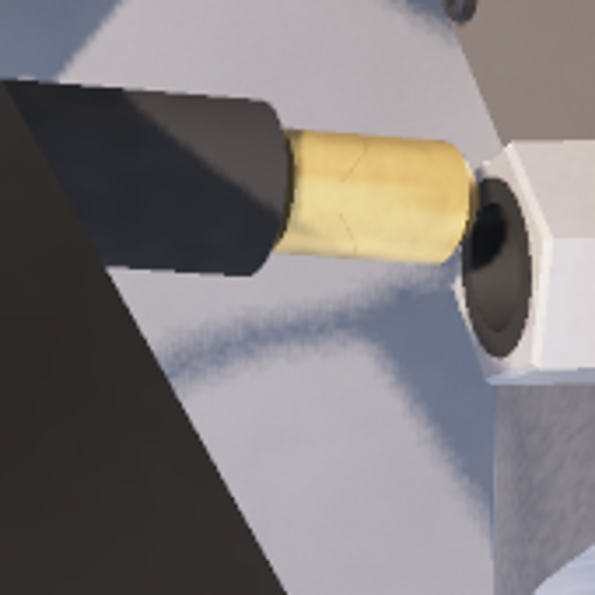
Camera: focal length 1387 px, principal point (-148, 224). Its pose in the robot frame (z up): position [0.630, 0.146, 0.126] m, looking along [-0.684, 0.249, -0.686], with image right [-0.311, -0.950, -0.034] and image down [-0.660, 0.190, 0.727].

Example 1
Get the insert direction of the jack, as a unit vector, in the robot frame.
[-0.24, -0.97, 0.00]
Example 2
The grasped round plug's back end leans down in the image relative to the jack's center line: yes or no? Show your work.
Tip at (454, 204)
20 mm back along its center line: (163, 181)
If it were straight, that would be at (152, 212)
The difference has a component of 28.7 px up in the image
At about 14.9 px/mm, that's 28.7 / 14.9 = 1.9 mm
Its back end leans asin(1.9 / 20) = 5° that way, so its tip points down in the image
Answer: No
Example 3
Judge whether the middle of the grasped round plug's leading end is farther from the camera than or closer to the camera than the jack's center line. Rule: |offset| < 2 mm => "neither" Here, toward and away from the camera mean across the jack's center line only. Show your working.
Tip at (454, 204), jack at (494, 267)
Gap along the axis ≈ 2.0 mm
Pushed straight in, it lands at (486, 203)
Its miss has a component of 6.4 px farther from the camera
Scale that way ≈ 5.72 px/mm
Offset = 6.4 / 5.72 = 1.1 mm
Answer: neither
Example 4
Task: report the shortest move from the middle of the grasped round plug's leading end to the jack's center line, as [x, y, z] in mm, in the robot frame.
[-2.0, 0.5, 3.9]
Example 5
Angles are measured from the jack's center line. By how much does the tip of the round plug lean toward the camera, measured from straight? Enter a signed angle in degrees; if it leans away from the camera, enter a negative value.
-9°
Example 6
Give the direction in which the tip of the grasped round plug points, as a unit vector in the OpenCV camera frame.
[0.99, 0.07, 0.08]
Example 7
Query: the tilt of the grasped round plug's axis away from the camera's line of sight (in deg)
62
